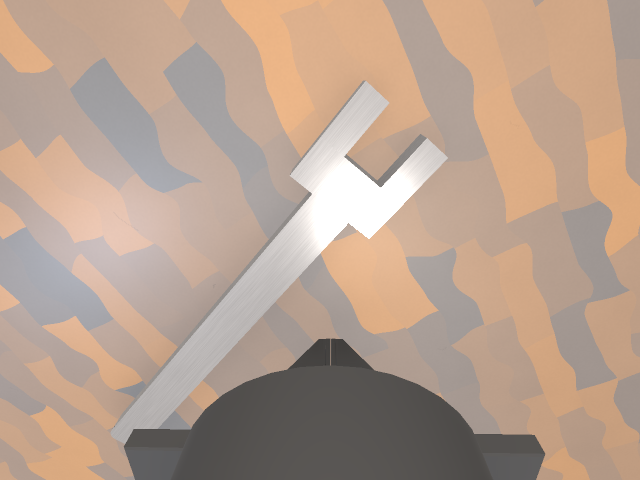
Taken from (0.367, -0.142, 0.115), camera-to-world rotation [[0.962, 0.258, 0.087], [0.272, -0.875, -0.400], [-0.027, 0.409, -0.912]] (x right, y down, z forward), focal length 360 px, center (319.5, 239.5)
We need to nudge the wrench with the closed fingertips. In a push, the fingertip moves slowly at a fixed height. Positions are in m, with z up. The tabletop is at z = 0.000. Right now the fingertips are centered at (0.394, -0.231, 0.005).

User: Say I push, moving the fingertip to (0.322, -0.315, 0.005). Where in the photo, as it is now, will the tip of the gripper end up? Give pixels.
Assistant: (130, 444)

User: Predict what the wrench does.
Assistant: It slides along with almost no turn.

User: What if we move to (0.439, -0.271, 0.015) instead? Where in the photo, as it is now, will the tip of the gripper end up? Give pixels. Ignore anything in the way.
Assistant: (407, 457)
